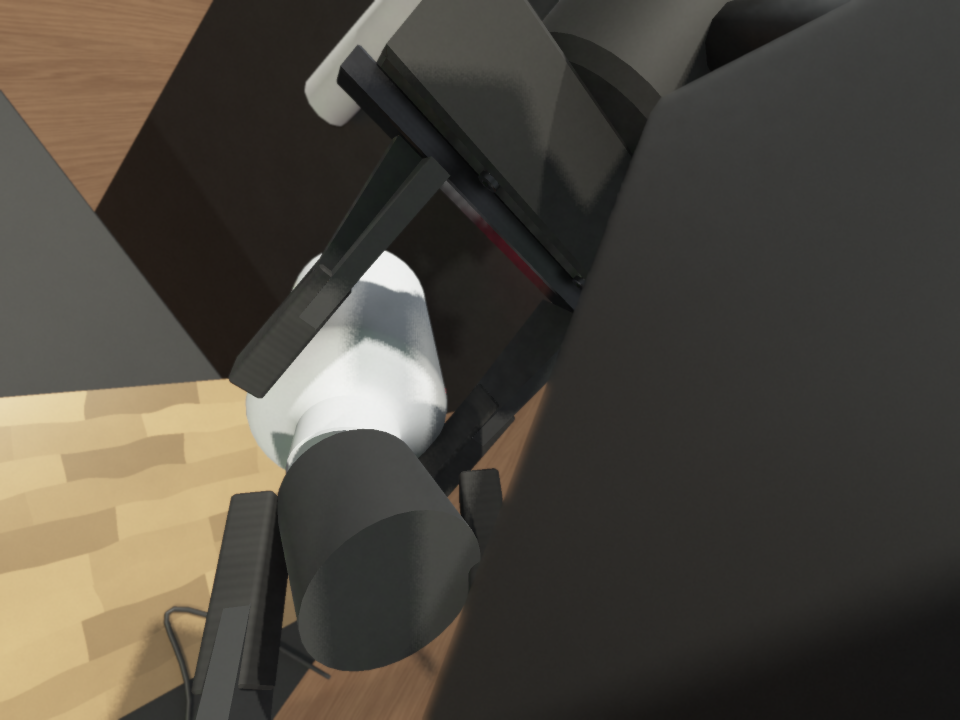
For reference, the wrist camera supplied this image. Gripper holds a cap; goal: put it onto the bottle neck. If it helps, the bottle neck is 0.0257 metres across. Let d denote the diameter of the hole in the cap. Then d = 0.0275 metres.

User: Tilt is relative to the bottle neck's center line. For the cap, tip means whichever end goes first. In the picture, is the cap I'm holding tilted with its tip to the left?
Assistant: Yes
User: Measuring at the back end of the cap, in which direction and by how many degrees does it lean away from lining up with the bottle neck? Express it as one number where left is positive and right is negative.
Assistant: -16°
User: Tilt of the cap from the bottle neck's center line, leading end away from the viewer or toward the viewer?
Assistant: Away
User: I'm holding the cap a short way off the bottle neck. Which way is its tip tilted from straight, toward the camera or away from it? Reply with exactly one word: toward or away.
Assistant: away
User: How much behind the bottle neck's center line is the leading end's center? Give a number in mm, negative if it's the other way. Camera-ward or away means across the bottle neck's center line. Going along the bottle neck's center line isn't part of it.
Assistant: -0.5
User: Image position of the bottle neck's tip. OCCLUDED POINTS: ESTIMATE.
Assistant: (345, 473)
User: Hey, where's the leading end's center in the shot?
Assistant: (352, 492)
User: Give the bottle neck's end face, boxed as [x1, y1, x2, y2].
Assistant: [287, 430, 400, 512]
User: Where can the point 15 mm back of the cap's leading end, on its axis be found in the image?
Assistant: (372, 535)
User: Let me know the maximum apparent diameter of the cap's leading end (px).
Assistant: 151
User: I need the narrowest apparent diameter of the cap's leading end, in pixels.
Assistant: 115
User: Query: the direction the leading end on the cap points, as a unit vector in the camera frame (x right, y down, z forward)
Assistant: [-0.48, -0.31, 0.82]
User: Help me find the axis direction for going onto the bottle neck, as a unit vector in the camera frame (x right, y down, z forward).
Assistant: [-0.19, -0.48, 0.86]
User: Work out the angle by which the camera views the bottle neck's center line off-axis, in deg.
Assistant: 42
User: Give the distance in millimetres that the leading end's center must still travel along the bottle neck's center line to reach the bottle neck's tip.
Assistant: 6.5 mm
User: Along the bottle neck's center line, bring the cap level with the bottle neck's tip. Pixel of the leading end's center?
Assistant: (354, 472)
